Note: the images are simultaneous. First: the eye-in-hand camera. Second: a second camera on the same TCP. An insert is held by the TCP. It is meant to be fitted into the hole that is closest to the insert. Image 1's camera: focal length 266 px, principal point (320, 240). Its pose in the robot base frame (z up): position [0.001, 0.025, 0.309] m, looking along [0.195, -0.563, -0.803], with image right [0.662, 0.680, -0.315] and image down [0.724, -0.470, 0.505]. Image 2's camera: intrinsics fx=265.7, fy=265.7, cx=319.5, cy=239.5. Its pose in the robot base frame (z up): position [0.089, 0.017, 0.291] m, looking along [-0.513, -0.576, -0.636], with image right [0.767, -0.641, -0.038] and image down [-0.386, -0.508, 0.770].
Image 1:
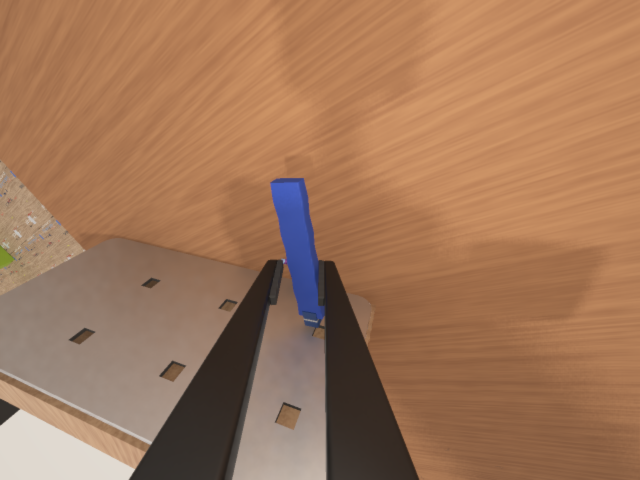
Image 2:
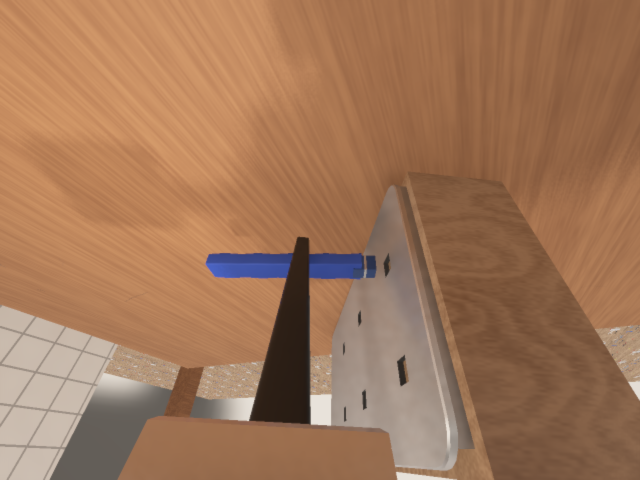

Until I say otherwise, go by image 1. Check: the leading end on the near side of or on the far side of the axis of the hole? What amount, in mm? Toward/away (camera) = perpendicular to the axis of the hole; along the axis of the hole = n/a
Far side, 3 mm

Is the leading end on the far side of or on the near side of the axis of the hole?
Far side

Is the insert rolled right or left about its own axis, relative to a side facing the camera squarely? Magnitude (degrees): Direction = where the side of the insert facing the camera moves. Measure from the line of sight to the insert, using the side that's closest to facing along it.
Left, 30°

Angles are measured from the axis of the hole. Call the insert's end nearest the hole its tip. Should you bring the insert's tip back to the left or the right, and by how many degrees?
The left, 9°

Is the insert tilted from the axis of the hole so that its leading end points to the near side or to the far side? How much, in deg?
Near side, 4°

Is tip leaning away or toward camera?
toward

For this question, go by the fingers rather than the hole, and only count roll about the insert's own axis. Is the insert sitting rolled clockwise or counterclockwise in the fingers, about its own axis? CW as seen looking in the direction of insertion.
Clockwise

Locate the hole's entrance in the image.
(321, 332)

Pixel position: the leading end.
(314, 321)

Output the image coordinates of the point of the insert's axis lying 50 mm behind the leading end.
(294, 221)

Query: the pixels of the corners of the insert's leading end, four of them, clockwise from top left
(310, 315), (323, 317), (318, 328), (305, 325)

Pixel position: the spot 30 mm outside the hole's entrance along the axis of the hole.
(323, 281)

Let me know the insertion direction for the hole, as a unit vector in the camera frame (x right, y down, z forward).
[-0.02, 0.84, 0.54]

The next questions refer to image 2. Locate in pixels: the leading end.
(375, 266)

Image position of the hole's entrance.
(387, 265)

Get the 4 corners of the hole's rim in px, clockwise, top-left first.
(388, 252), (391, 268), (385, 278), (383, 263)

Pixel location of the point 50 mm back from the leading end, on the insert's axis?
(249, 266)

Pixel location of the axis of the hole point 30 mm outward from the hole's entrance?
(306, 258)

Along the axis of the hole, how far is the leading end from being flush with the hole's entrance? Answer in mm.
3 mm

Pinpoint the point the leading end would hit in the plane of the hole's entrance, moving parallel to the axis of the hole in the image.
(383, 267)

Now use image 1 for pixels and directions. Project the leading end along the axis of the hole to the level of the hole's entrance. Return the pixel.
(314, 326)

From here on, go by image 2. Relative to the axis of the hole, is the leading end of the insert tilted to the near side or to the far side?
Near side

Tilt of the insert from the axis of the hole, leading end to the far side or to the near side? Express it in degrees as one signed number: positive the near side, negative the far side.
8

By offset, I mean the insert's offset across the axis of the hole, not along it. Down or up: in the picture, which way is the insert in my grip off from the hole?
down

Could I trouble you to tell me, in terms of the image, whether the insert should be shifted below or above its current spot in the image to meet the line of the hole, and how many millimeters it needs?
Above, 1 mm
